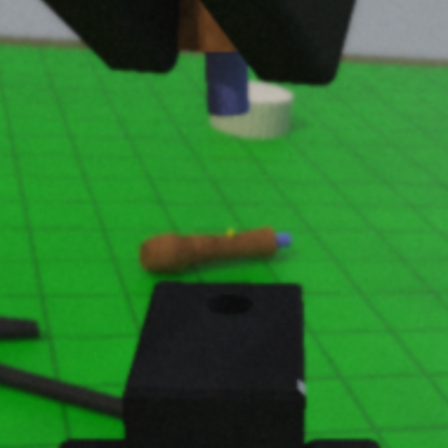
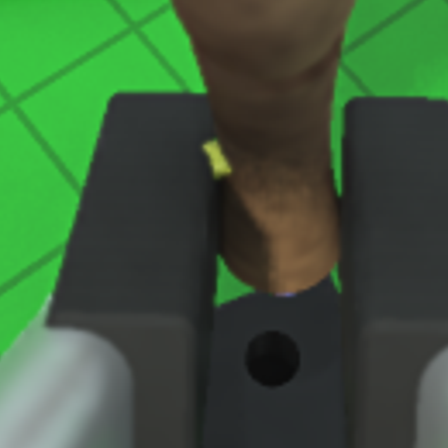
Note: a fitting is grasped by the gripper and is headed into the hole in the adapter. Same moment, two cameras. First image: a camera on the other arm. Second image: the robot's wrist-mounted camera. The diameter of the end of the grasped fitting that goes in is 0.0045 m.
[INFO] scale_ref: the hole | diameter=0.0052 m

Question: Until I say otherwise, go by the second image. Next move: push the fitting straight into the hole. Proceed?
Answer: No. Tilt the fitting's tail end 5° right and 4° closer to the camera, pivoting on its tip. Then guide it straight in.
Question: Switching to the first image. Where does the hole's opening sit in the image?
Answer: (229, 304)
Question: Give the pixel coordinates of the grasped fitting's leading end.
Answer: (228, 112)
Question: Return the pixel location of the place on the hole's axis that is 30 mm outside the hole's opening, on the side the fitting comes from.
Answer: (227, 43)
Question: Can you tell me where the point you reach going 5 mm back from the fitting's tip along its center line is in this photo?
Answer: (226, 66)
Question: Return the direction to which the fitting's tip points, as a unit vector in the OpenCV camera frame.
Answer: [0.04, 0.97, 0.25]
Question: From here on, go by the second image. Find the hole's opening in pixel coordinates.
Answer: (272, 358)
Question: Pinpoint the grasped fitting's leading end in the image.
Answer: (283, 270)
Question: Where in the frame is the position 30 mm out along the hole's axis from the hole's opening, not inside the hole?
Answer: (287, 237)
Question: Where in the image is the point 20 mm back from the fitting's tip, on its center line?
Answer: (275, 149)
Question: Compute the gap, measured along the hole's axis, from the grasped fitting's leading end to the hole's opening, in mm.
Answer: 22.6
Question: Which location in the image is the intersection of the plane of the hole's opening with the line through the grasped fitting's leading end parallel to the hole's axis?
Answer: (272, 358)
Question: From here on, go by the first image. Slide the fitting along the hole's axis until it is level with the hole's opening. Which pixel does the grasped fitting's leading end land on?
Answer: (229, 304)
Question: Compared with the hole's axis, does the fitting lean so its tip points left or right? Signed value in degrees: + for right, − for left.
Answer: 2
